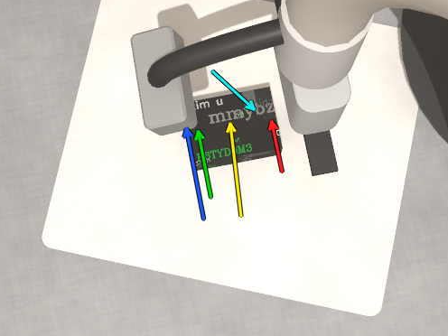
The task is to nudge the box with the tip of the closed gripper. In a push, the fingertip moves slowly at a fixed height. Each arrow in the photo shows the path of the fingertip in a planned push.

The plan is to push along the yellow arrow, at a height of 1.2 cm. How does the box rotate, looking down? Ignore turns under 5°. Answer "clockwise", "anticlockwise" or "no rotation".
no rotation
